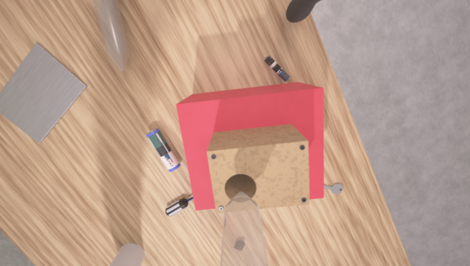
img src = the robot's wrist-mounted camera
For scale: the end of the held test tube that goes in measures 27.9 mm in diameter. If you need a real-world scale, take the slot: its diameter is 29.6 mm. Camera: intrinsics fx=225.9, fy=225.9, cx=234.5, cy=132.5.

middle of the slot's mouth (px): [240, 188]
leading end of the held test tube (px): [241, 195]
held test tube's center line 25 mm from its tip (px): [241, 212]
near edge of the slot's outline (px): [239, 173]
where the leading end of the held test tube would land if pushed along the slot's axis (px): [240, 190]
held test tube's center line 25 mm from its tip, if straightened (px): [242, 212]

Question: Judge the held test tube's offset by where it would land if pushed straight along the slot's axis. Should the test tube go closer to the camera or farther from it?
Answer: Closer

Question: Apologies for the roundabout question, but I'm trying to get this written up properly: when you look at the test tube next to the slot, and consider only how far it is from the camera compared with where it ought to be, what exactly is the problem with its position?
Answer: It's too far from the camera

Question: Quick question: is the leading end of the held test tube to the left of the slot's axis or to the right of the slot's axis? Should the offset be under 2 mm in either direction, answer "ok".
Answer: ok
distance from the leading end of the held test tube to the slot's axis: 2.5 mm
